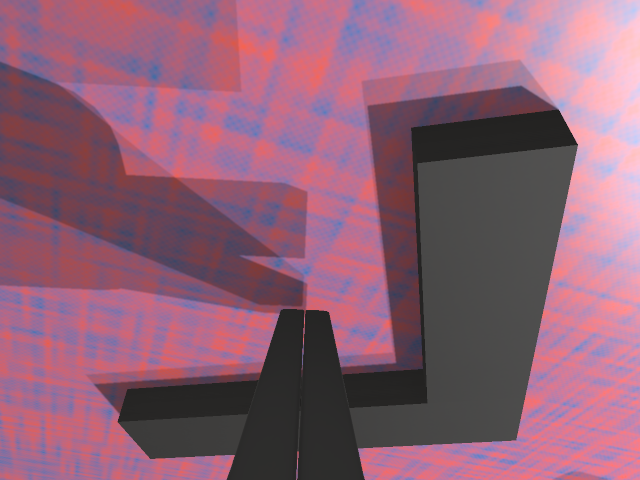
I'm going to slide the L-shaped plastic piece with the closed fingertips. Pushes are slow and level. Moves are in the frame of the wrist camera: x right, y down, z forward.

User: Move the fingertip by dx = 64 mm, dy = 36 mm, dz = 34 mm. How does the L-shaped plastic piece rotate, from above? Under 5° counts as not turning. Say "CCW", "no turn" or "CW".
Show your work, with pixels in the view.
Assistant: The push goes from (304, 322) to (516, 422).
In the view, it goes mostly right.
The center of mass is at (374, 371).
The push's line passes above the center of mass.
Pushing right, above the center of mass, turns it clockwise.
Answer: CW
